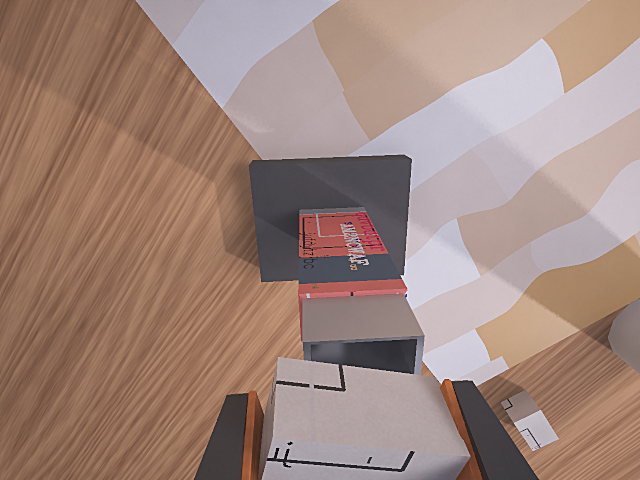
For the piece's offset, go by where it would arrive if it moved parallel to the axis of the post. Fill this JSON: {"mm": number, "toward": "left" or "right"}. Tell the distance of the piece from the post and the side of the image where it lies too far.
{"mm": 6.1, "toward": "left"}
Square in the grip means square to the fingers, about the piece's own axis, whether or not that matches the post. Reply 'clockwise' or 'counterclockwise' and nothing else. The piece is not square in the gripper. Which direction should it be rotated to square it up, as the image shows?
counterclockwise
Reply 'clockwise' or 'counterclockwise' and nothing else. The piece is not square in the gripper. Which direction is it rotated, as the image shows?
clockwise
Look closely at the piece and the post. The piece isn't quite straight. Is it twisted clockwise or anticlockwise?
clockwise
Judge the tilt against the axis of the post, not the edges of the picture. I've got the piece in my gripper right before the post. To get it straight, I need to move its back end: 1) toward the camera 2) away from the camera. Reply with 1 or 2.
1
